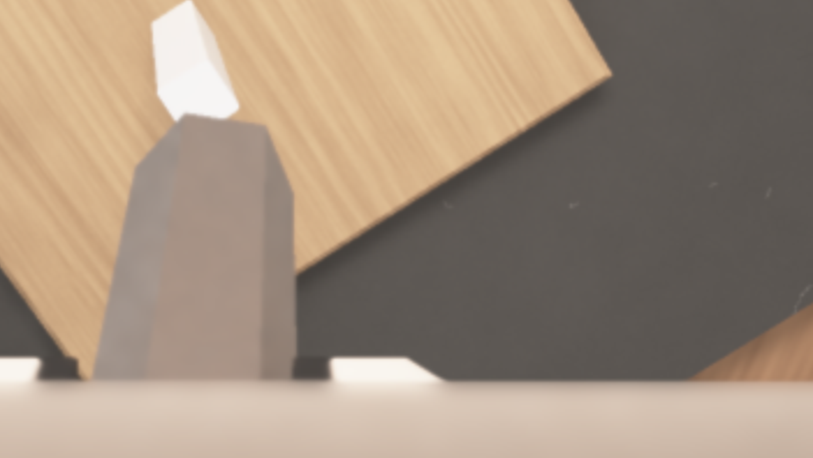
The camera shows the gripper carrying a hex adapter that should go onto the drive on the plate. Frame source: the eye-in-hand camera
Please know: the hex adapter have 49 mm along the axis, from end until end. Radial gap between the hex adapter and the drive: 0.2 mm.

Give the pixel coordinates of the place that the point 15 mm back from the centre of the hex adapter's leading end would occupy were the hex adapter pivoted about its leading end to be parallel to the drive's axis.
[227, 235]
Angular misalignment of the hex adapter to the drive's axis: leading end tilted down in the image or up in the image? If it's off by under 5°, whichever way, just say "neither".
Up
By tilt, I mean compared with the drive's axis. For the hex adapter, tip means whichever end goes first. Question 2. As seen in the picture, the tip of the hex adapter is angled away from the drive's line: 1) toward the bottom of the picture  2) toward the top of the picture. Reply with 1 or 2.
2
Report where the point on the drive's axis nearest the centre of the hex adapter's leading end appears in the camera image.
[215, 177]
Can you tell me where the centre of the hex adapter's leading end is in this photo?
[214, 178]
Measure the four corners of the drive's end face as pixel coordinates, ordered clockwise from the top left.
[155, 91], [207, 58], [240, 108], [189, 140]
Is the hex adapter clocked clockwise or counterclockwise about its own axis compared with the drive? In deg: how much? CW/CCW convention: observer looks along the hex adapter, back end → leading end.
Clockwise, 11.6°
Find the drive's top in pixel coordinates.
[198, 99]
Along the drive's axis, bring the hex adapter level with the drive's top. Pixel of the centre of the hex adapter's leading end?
[197, 100]
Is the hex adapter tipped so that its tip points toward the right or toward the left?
Its tip points toward the right.
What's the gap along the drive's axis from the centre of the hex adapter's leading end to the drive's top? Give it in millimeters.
Hard to tell from nearly end-on: roughly 20 to 35 mm. A side view would help.
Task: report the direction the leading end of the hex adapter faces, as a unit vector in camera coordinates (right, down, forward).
[0.04, -0.43, 0.90]
